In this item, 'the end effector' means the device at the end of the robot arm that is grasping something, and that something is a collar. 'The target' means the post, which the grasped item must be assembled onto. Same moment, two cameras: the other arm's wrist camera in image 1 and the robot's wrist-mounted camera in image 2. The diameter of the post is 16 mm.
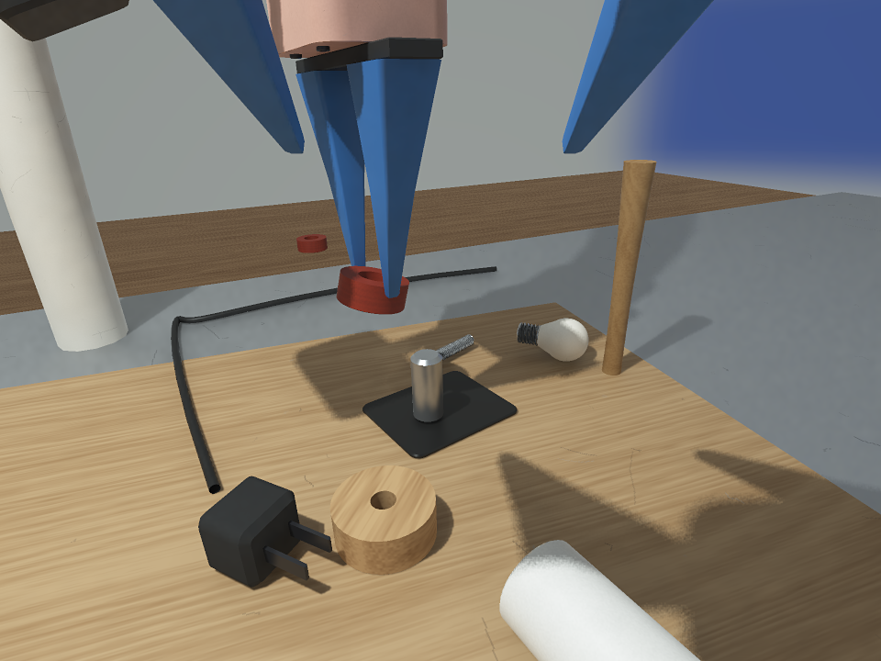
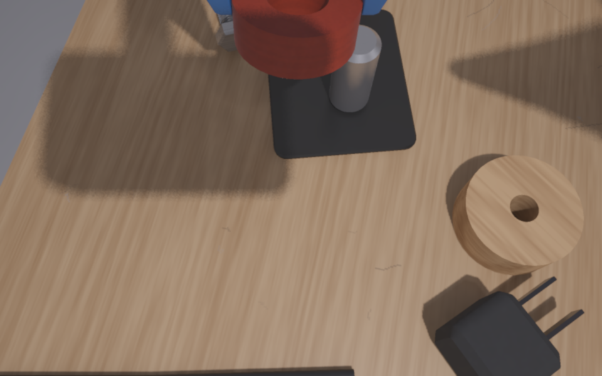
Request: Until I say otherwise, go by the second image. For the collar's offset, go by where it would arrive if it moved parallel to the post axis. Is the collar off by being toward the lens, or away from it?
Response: Toward the lens, 20.6 mm.
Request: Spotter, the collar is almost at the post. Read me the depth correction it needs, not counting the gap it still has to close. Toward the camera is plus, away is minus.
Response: -20.6 mm
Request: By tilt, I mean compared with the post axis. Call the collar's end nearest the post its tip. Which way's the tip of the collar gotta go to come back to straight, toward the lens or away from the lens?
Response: Away
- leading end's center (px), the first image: (370, 302)
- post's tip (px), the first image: (426, 354)
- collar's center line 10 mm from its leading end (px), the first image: (374, 283)
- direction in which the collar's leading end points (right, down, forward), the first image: [-0.20, 0.92, 0.34]
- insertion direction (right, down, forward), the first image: [0.03, 0.91, 0.42]
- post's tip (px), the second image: (358, 40)
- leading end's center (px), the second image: (295, 37)
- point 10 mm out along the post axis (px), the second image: (362, 20)
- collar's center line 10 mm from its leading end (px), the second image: (296, 6)
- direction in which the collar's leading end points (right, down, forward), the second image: [-0.05, 0.57, 0.82]
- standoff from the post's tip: 25.1 mm
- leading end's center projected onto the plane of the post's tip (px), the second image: (295, 87)
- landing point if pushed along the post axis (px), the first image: (374, 347)
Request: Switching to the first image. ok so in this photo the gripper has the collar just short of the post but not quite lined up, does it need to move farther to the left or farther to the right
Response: farther to the right
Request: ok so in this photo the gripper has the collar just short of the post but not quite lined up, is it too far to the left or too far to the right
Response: too far to the left
